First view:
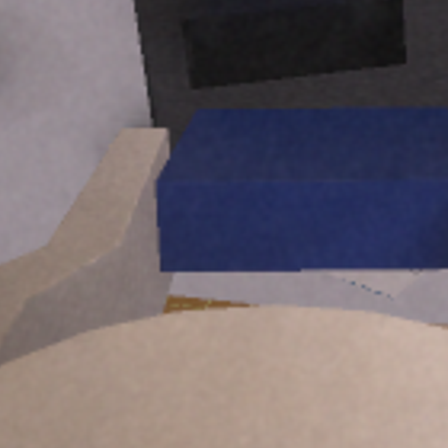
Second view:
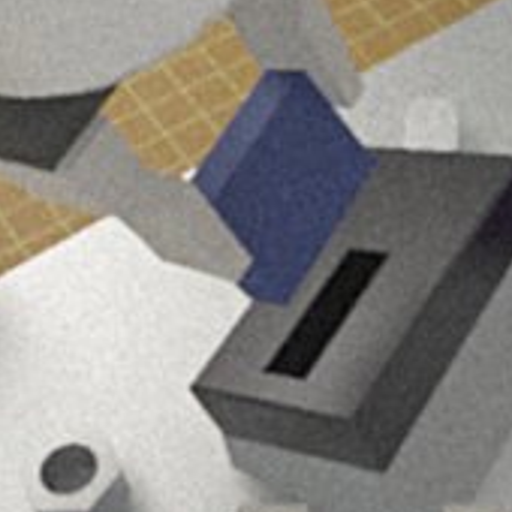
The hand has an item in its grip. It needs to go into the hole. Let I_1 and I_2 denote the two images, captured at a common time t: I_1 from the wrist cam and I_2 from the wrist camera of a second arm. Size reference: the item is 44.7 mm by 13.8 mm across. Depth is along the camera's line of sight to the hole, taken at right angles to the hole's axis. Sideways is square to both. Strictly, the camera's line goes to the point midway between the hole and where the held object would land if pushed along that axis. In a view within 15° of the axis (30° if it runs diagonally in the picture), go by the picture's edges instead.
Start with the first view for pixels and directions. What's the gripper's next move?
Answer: Swing the item's back end 7° right and 6° farther from the camera, pivoting on its leading end. Turn it 4° counterclockwise, as seen from its back end. Shift the item 10.2 mm closer to the camera. Then slide it straight in.
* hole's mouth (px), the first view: [296, 42]
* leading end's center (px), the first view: [323, 144]
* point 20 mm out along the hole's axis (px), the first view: [304, 76]
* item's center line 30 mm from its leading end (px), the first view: [316, 216]
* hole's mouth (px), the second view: [328, 311]
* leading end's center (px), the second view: [314, 231]
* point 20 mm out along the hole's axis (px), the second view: [296, 258]
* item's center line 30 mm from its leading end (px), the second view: [243, 150]
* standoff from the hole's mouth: 29.1 mm
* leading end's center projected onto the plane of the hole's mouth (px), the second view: [360, 310]
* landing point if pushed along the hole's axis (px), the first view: [309, 86]
